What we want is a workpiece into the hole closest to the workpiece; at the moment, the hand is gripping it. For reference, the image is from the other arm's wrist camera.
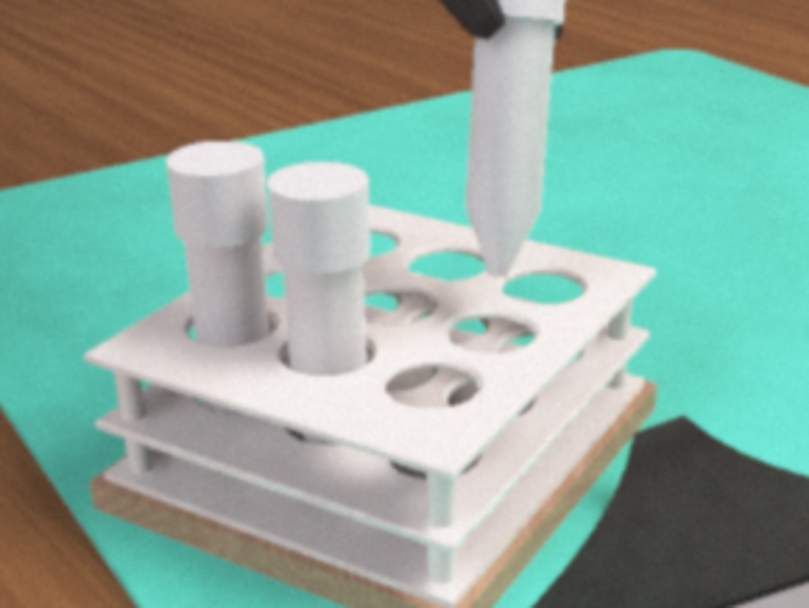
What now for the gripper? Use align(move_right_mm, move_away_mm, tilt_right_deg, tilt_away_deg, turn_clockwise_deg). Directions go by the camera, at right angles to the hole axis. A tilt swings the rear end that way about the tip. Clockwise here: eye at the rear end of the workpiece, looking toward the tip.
align(-1.2, -4.8, -3, -19, 0)
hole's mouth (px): (491, 330)
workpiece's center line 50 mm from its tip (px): (515, 20)
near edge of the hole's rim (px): (490, 351)
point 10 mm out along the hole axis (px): (491, 286)
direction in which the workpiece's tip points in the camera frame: [-0.06, 0.98, 0.21]
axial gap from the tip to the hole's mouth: 10 mm
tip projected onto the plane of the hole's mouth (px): (497, 319)
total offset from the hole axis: 5 mm
